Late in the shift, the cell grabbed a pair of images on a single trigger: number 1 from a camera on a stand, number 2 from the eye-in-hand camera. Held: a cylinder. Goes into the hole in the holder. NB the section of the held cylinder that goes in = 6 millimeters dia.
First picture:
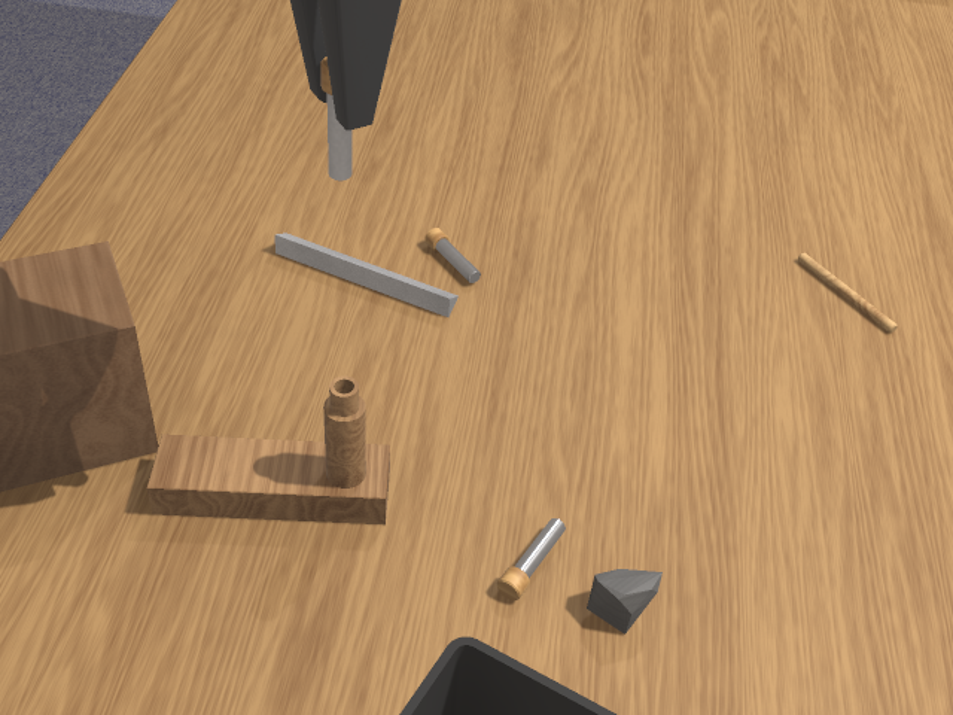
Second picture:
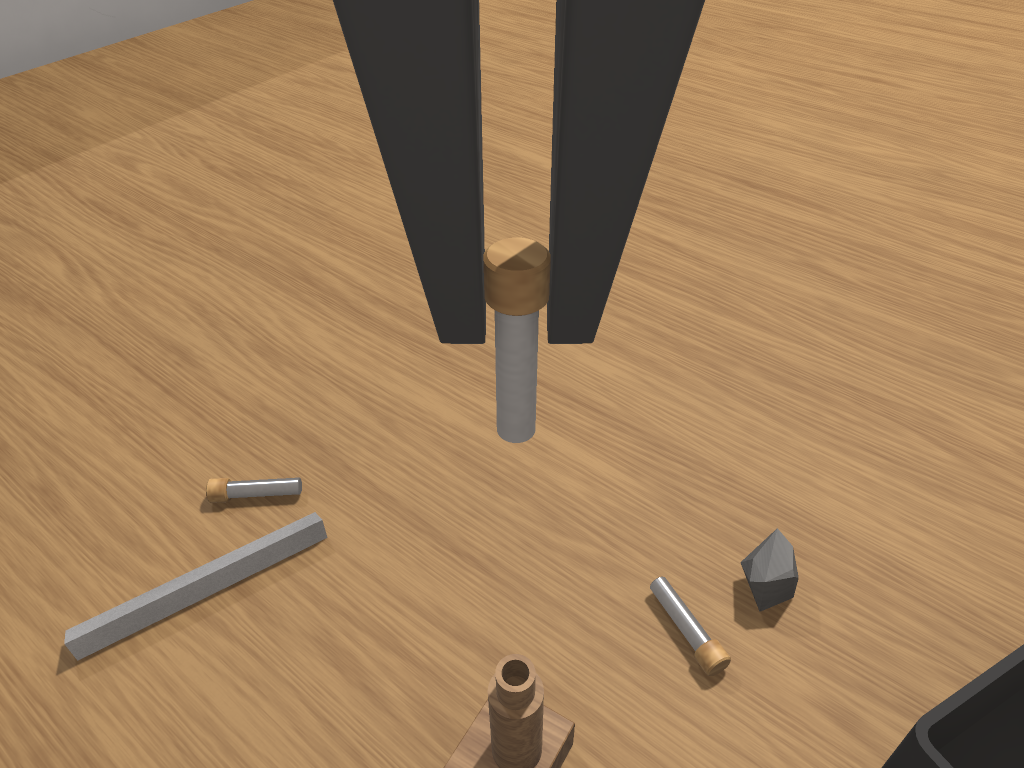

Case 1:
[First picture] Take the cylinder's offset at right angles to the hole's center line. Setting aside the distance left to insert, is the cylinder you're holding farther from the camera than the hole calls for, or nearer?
Nearer
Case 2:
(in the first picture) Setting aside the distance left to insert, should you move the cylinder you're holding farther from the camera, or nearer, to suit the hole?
Farther
